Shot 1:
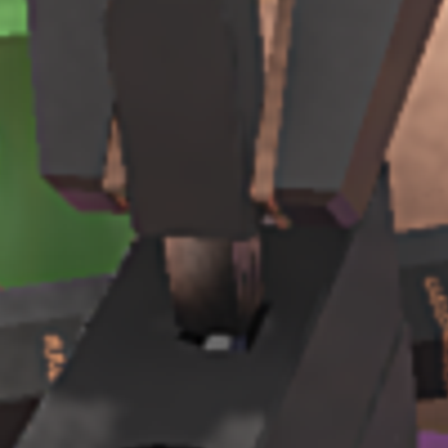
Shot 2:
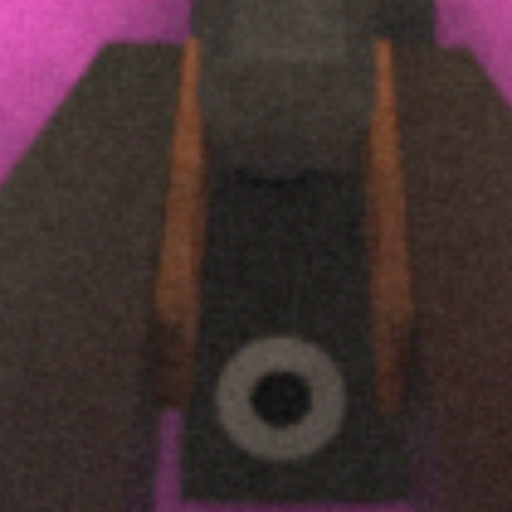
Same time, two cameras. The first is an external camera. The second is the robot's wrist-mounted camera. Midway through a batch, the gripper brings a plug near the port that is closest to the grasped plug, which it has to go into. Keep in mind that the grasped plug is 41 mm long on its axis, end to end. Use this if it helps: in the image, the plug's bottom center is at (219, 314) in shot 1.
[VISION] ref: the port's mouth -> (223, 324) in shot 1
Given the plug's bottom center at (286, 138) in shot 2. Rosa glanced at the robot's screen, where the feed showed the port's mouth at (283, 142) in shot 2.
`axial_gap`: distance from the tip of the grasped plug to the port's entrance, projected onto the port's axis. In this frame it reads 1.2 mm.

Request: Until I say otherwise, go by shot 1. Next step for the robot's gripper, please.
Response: It's lined up and straight, so slide it straight in.
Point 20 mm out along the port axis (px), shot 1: (201, 152)
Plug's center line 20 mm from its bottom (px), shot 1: (197, 141)
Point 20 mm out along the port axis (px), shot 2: (283, 94)
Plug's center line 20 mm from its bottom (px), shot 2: (286, 89)
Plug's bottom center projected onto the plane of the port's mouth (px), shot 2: (286, 140)
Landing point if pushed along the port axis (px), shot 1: (220, 324)

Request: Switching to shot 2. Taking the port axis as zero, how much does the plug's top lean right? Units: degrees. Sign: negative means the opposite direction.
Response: 0.0
